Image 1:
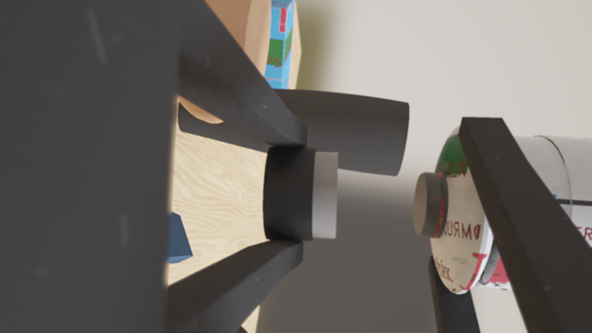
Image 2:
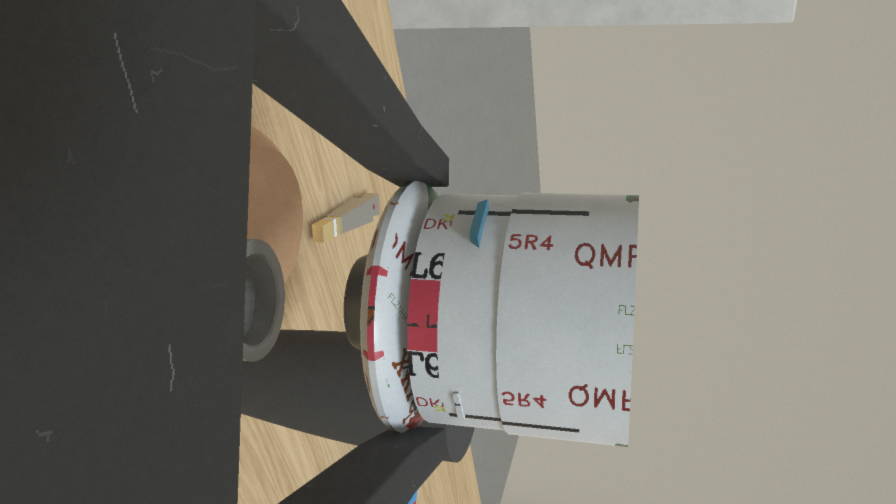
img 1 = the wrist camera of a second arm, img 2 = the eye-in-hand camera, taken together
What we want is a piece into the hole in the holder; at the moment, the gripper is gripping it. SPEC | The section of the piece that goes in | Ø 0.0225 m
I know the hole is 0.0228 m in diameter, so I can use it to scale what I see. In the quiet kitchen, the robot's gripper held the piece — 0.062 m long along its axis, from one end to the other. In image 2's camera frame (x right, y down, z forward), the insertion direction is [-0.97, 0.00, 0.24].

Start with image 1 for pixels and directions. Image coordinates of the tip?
[419, 204]
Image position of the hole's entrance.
[336, 195]
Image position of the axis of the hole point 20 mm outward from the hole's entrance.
[393, 197]
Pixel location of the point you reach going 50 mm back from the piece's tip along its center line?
[568, 215]
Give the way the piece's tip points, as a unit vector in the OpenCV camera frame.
[-1.00, -0.07, 0.06]
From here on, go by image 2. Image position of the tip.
[361, 301]
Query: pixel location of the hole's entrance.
[257, 299]
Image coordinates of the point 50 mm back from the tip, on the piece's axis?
[575, 315]
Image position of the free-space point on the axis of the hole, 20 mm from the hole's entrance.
[331, 300]
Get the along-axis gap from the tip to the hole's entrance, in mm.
29 mm
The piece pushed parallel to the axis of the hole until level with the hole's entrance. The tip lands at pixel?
[251, 300]
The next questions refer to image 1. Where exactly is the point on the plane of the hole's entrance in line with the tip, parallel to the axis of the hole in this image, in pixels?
[336, 200]
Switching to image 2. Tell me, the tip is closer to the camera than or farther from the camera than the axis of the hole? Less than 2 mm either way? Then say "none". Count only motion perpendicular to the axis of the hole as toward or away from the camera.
Closer
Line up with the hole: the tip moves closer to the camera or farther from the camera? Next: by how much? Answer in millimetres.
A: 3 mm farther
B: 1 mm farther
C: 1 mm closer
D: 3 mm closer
A
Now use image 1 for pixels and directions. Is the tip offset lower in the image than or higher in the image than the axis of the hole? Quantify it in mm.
Lower, 2 mm
